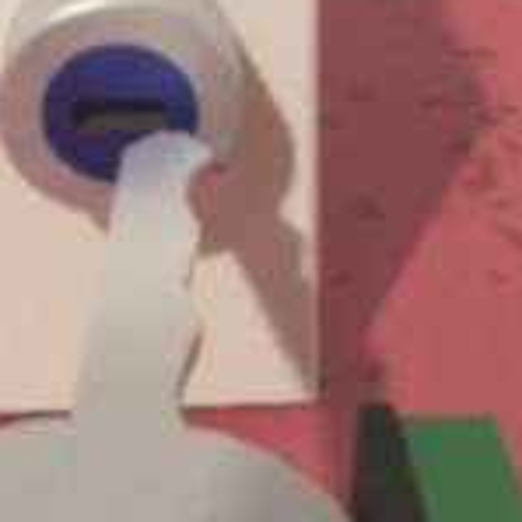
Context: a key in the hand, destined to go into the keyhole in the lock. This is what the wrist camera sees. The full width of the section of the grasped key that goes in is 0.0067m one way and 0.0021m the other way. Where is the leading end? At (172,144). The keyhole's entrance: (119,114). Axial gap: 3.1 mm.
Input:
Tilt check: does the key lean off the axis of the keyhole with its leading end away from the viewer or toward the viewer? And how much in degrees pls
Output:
away, 2.5°
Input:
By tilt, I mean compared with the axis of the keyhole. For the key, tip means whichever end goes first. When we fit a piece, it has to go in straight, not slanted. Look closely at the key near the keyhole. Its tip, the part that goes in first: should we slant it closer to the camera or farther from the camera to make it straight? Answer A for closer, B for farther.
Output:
A
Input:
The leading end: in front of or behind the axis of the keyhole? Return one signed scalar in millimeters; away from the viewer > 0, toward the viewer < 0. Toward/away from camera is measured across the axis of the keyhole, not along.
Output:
0.9
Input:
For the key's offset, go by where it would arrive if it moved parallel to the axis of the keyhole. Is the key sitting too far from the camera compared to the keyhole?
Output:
Yes
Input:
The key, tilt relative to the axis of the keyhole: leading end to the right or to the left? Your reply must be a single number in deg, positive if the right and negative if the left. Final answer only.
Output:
5.6
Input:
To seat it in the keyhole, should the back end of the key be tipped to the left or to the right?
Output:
right
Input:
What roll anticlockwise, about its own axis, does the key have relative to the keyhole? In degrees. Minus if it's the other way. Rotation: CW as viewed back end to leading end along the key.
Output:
-3.2
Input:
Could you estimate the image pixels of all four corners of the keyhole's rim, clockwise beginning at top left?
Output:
(71,101), (165,97), (167,128), (73,132)
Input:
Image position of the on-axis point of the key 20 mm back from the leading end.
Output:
(151,298)
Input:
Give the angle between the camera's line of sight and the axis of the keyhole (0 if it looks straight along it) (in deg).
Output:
29.5°
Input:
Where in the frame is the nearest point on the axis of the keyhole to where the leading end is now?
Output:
(119,134)
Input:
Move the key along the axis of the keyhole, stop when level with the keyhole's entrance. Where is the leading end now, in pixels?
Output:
(171,124)
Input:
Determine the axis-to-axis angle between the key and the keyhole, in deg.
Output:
6.1°
